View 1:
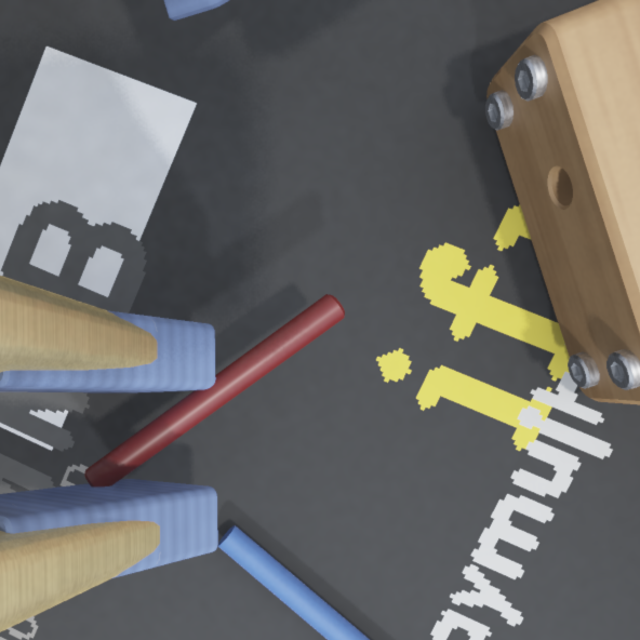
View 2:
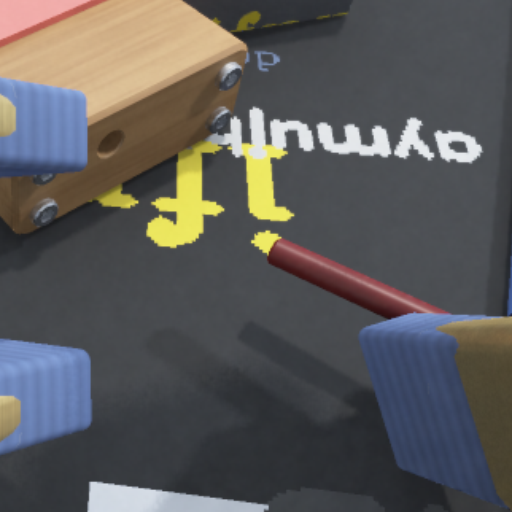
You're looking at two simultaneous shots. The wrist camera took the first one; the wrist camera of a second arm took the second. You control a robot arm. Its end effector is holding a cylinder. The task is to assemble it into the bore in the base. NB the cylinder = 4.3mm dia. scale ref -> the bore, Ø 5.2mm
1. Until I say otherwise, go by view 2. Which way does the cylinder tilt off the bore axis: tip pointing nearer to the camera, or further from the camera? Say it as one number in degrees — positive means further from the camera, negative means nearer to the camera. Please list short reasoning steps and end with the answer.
If it were straight, the cylinder would be seen about 71° from end-on
It's seen about 79° from end-on
Its tail end leans 79 - 71 = 8° further from the camera, so its tip points nearer to the camera
=> -8
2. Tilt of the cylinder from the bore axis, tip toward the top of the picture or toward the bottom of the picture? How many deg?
16° down
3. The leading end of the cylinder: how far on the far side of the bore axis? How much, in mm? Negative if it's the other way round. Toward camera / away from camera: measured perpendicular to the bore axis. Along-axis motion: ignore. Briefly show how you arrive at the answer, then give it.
View 2: tip at (272, 249), bore at (111, 144)
View 1: tip at (337, 304), bore at (559, 188)
Let g be the gap along the axis, d the offset away from view 2's camera, and s the offset downward in view 2
s ≈ -4.4 mm
In view 2 it looks 28.7 mm out along the axis: 0.84 g + 0.54 d + 0.01 s = 28.7
In view 1 it looks 5.2 mm across the axis (down is positive): 0.67 d - 0.74 s = 5.2
Solving: g = 32.4 mm, d = 2.9 mm
=> 2.9
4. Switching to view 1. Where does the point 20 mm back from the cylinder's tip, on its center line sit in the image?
(224, 386)
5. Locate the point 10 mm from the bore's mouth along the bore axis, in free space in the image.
(484, 214)
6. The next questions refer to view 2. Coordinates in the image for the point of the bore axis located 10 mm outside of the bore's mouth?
(149, 178)
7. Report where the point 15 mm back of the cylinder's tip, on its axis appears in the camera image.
(371, 295)
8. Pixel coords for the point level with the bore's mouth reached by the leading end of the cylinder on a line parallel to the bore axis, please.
(134, 131)
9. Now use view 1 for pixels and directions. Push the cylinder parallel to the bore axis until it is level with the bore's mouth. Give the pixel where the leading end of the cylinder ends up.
(572, 224)
